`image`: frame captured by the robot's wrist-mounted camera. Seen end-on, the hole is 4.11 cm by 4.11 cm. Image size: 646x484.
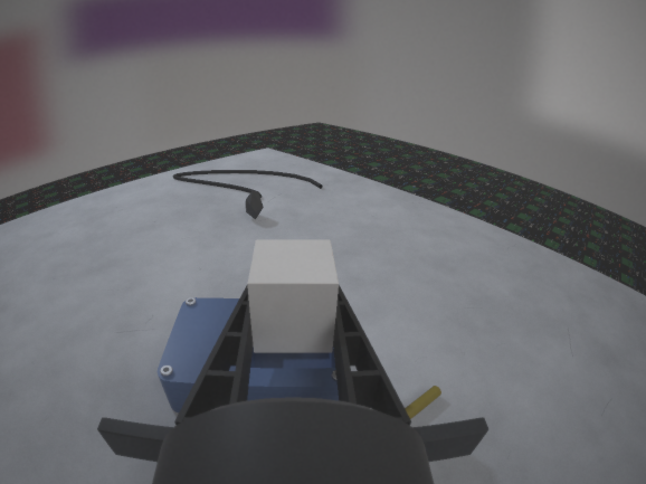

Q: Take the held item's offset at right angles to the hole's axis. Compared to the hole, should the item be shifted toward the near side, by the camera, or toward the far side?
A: Toward the far side, 2 mm.

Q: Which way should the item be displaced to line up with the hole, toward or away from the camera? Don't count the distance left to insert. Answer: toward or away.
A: away
